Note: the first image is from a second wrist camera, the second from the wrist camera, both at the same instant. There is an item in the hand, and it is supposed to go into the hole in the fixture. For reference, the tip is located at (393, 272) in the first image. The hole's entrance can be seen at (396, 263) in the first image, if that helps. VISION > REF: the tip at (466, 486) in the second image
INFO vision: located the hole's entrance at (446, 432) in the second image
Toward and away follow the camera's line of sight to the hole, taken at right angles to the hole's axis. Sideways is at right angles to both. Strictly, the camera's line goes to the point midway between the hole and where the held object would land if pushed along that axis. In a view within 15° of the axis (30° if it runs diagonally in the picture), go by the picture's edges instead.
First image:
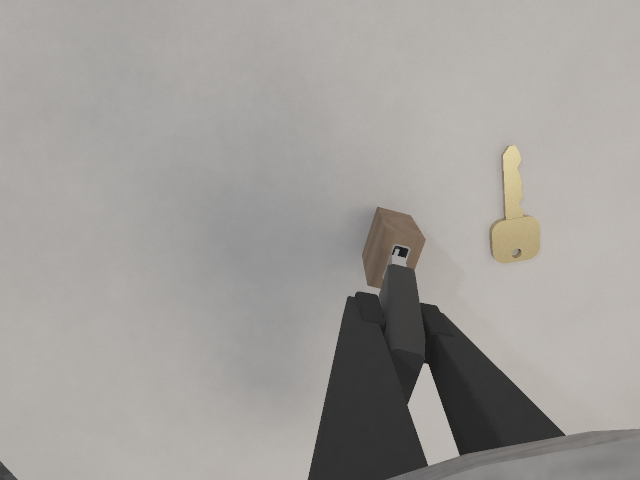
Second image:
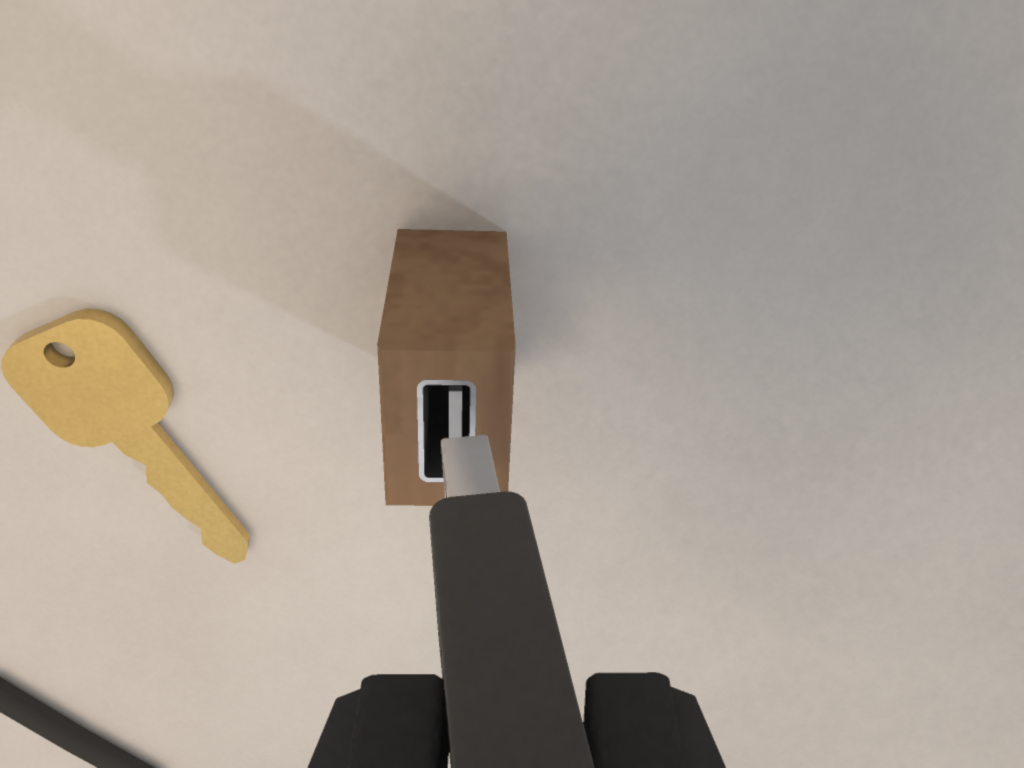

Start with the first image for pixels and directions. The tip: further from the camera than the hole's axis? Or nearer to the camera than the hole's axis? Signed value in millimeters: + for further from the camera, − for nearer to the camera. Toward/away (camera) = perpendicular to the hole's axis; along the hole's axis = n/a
-1.3
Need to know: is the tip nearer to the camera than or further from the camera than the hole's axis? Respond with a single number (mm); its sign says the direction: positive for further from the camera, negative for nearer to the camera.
-1.3
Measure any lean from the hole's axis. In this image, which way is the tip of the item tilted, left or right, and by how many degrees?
Right, 7 degrees
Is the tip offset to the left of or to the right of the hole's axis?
left
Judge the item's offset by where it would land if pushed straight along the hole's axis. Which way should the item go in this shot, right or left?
It should go right.
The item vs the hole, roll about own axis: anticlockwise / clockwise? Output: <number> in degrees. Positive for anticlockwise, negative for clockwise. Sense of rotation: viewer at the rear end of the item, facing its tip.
3
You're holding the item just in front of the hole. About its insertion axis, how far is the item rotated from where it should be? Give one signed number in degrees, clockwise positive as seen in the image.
-3°
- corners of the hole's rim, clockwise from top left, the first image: (394, 245), (409, 248), (397, 281), (383, 277)
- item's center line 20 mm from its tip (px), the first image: (395, 305)
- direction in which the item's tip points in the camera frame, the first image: [0.14, -0.37, 0.92]
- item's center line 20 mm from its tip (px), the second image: (491, 638)
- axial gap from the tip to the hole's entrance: 8.6 mm
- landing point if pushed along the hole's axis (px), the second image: (467, 433)
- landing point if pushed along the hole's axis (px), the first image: (390, 261)
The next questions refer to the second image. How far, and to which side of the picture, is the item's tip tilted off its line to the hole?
6° to the left
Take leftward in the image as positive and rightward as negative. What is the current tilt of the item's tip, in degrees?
6°
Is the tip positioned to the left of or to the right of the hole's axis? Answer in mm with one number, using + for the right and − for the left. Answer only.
2.2
